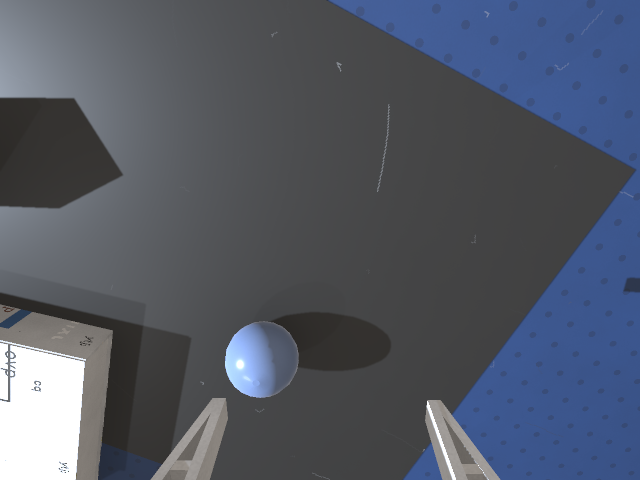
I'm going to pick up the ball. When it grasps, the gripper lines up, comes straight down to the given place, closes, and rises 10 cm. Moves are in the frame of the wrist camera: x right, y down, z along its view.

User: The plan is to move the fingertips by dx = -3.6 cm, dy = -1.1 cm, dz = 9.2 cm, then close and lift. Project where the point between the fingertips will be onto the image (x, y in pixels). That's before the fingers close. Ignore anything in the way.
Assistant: (256, 315)

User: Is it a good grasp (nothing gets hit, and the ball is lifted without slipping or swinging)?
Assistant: No.

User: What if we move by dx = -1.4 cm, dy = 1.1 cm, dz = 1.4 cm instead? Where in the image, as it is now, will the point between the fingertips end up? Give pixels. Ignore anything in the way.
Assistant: (284, 423)

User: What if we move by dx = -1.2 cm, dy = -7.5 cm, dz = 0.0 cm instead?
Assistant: (287, 169)

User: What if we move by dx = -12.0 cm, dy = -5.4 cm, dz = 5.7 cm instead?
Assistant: (62, 236)

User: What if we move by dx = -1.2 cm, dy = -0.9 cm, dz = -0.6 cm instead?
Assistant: (286, 385)

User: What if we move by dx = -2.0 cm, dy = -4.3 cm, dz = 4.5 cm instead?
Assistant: (277, 261)

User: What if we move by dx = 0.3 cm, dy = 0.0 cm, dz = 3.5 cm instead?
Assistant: (331, 371)

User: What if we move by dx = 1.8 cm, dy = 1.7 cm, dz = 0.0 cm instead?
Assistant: (384, 464)

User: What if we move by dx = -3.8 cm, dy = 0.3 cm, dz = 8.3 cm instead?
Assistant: (250, 347)
